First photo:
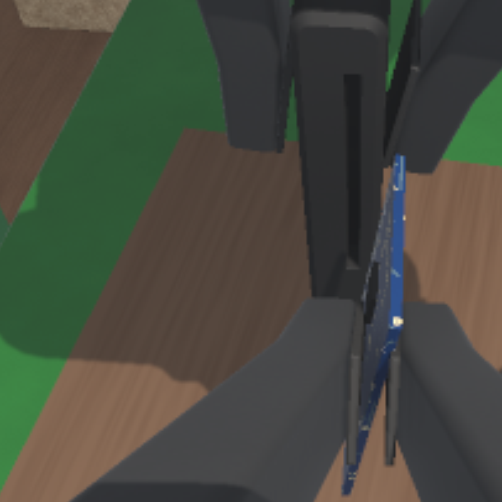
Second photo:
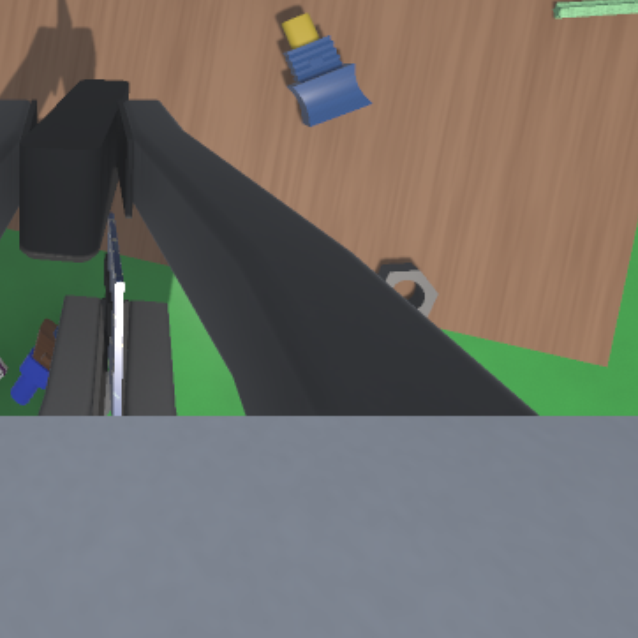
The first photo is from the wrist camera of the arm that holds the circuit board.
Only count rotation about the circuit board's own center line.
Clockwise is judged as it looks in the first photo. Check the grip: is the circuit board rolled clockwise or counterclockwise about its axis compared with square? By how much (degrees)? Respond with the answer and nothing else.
Clockwise, 7 deg
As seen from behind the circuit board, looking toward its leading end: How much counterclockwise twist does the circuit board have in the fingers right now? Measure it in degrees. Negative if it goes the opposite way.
-7
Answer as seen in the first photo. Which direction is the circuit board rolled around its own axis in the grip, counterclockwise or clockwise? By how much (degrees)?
Clockwise, 7 deg
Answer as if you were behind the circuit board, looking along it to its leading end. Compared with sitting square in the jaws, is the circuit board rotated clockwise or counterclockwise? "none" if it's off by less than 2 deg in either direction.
Clockwise
